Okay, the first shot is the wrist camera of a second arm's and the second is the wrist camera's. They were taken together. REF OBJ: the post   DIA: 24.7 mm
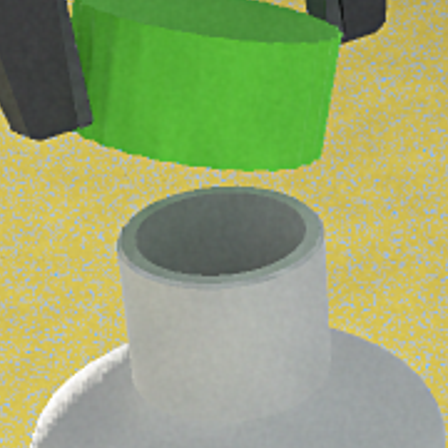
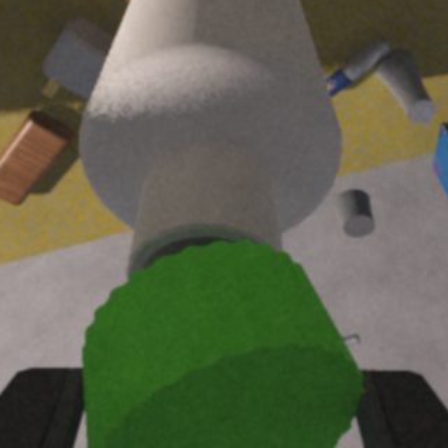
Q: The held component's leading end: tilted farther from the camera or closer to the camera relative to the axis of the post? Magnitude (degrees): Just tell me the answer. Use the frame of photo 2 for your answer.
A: farther, 4.7°

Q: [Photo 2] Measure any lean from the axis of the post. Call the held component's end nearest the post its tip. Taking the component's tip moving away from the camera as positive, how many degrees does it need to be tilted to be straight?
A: -4.7°

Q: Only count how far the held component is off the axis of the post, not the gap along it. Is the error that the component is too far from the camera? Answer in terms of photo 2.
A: No

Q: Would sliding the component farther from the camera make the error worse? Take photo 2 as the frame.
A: No

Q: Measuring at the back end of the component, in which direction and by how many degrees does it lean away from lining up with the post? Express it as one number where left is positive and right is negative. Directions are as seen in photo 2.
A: -16.7°
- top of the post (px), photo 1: [220, 232]
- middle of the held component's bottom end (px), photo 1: [192, 133]
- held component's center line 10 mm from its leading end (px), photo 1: [203, 48]
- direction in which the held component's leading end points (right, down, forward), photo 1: [-0.15, 0.91, 0.38]
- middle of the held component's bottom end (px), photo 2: [203, 329]
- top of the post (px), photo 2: [206, 281]
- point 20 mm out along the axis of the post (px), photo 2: [200, 422]
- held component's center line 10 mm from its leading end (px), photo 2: [225, 404]
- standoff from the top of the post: 11.0 mm
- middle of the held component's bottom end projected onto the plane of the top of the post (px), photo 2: [206, 261]
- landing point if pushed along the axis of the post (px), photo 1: [199, 217]

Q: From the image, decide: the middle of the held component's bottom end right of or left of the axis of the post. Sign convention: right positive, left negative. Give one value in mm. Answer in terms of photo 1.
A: -2.3

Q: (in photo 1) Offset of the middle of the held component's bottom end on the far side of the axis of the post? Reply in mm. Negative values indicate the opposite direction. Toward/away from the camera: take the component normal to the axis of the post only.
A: 4.2
